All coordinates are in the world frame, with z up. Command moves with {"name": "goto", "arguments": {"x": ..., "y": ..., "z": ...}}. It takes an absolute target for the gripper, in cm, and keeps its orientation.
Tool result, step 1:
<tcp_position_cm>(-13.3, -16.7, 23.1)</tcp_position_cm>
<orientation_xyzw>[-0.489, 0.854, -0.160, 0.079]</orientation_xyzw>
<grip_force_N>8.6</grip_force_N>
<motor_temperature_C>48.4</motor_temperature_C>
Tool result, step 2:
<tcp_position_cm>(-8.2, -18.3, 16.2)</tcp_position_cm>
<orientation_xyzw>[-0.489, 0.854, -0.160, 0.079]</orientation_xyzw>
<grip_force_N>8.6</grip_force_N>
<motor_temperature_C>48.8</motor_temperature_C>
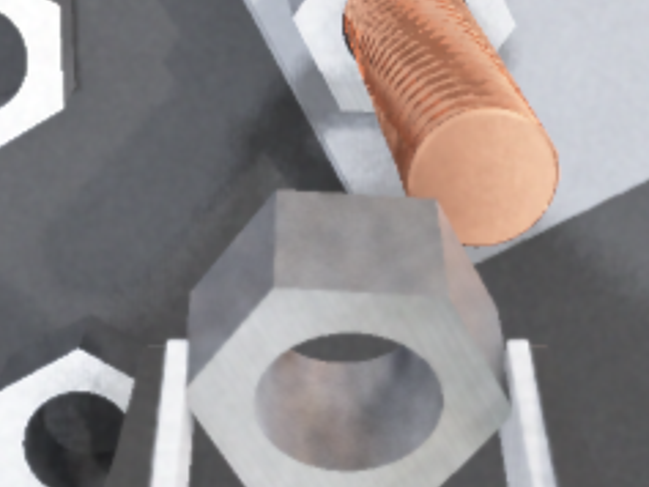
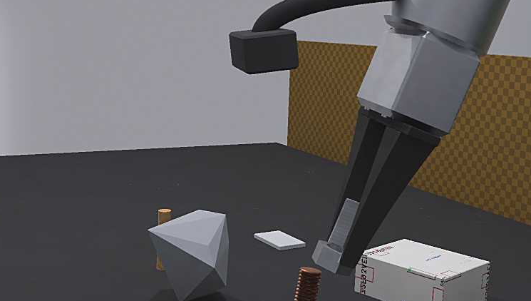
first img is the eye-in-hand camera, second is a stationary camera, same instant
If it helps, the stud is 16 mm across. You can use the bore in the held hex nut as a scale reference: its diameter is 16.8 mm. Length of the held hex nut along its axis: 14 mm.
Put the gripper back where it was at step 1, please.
{"name": "goto", "arguments": {"x": -13.3, "y": -16.7, "z": 23.1}}

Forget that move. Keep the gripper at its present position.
{"name": "goto", "arguments": {"x": -8.2, "y": -18.3, "z": 16.2}}

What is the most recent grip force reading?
8.6 N
